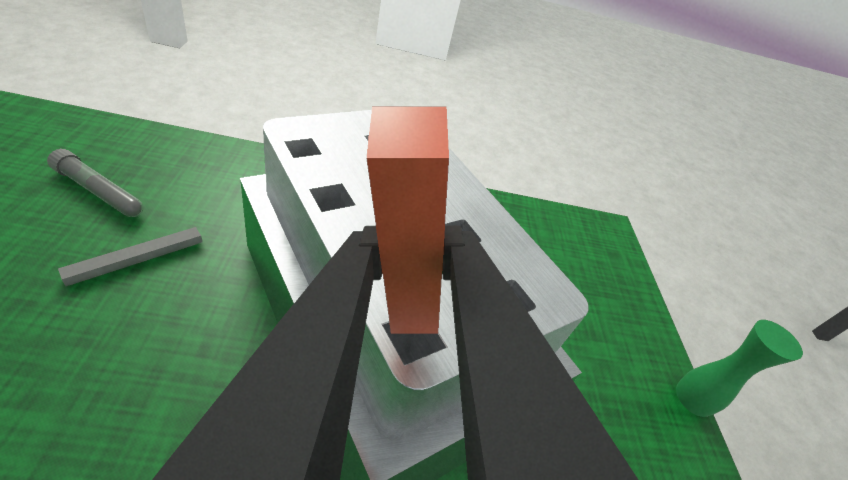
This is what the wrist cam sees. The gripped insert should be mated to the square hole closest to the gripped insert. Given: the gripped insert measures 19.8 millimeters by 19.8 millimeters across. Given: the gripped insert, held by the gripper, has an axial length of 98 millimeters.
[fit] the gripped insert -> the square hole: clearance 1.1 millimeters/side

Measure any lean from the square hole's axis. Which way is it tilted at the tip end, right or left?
right
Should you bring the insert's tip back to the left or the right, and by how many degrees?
The left, 9.2°
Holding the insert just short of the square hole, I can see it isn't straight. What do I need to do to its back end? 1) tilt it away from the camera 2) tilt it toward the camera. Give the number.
1
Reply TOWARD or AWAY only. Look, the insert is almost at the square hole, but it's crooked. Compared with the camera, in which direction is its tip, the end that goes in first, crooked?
AWAY
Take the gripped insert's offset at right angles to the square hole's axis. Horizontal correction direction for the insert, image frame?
right
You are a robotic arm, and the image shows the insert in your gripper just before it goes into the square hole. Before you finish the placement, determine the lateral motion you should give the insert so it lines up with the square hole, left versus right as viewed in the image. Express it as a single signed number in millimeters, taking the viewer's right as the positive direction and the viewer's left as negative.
+3 mm
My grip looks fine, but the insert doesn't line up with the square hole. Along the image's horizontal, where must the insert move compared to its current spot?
To the right of it.
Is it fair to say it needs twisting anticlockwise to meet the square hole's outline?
Yes
